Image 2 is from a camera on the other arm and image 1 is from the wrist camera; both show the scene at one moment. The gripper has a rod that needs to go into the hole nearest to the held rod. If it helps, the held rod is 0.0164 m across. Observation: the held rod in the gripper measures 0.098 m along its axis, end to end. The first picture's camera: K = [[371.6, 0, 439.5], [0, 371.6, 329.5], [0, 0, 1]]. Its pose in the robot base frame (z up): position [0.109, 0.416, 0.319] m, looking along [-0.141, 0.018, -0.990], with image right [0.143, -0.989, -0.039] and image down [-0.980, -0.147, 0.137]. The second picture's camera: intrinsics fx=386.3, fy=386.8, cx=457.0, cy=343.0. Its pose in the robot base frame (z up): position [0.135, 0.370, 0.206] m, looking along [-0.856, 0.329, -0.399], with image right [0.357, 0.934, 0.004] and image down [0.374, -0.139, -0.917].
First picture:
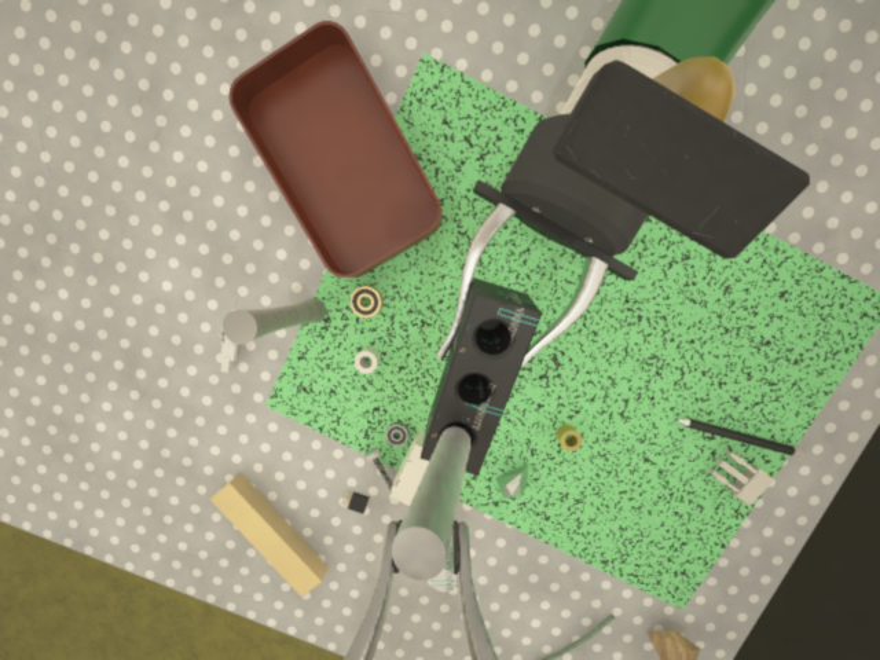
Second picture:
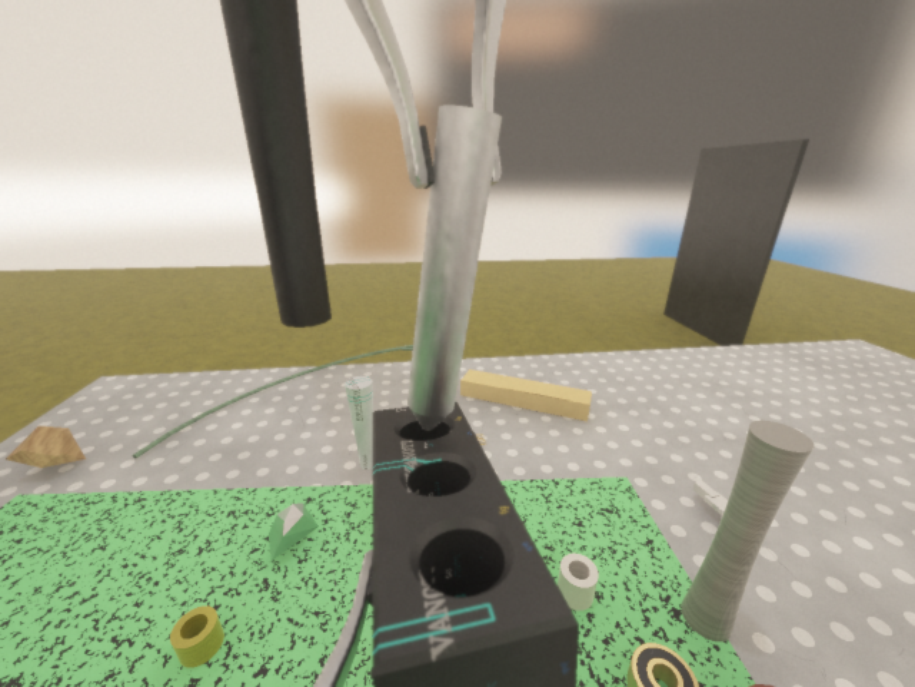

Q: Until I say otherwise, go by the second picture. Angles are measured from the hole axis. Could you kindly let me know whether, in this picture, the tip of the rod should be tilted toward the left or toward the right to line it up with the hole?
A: The tip should be tilted toward the right.
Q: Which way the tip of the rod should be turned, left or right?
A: It should be turned to the right.
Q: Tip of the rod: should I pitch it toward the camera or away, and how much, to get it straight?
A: Toward, 9.9°
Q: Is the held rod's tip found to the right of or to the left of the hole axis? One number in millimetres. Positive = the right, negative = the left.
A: 1.1
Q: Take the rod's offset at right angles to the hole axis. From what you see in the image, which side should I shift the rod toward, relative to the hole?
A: The left
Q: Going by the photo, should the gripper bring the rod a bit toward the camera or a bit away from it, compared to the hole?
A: A bit away from the camera, 2.2 mm.
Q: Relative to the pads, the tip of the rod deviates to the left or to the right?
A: left
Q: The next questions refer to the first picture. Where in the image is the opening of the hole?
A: (457, 438)
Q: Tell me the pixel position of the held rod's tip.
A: (457, 435)
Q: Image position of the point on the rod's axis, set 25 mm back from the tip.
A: (451, 453)
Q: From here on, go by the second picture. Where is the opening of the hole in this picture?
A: (424, 425)
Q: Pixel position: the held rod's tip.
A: (427, 426)
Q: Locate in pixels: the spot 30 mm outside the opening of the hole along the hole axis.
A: (419, 346)
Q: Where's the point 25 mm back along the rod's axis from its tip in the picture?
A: (436, 364)
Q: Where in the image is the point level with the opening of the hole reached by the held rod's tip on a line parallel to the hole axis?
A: (427, 428)
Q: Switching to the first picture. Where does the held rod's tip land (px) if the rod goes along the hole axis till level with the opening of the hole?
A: (457, 434)
